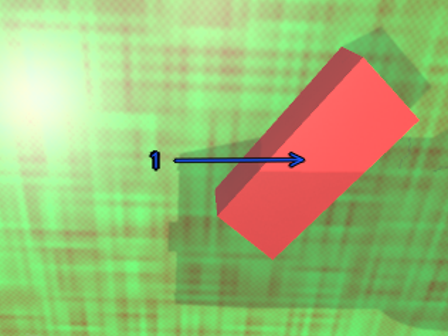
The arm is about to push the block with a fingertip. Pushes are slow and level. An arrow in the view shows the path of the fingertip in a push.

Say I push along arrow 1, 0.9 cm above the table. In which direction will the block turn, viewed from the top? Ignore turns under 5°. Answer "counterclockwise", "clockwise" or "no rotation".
counterclockwise
